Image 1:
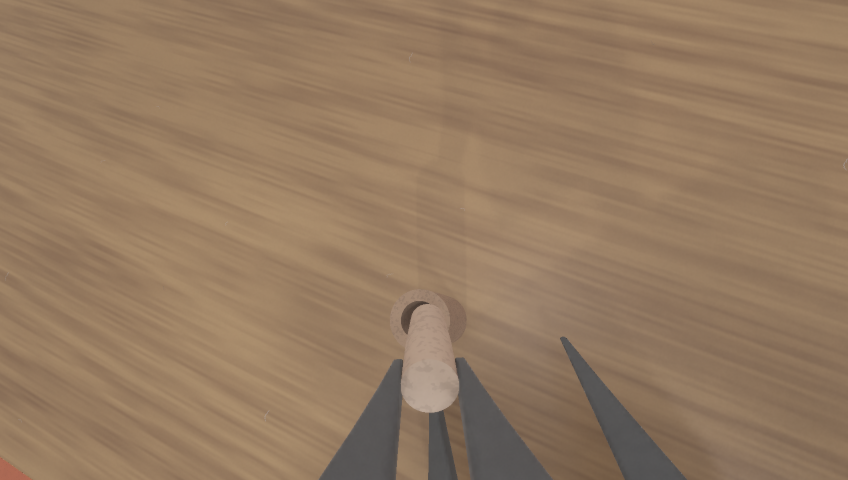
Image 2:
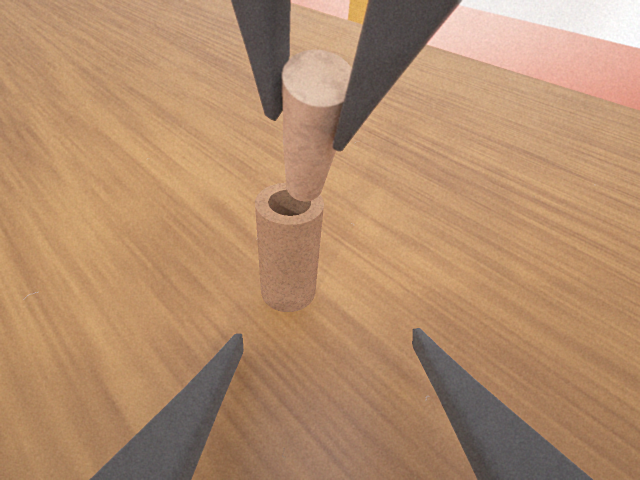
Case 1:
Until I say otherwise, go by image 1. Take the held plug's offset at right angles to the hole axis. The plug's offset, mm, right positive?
5 mm

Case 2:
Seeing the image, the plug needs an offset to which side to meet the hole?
The left

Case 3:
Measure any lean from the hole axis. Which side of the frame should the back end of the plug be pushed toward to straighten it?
Left

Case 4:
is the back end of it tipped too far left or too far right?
right

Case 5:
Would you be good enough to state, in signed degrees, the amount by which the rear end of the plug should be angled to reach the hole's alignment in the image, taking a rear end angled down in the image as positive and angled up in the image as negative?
-22°

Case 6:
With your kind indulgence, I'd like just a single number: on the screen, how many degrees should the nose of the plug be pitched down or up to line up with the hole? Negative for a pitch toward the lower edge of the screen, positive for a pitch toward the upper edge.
-22°

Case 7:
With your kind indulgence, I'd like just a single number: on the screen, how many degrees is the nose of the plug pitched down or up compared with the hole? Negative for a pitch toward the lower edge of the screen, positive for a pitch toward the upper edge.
+22°
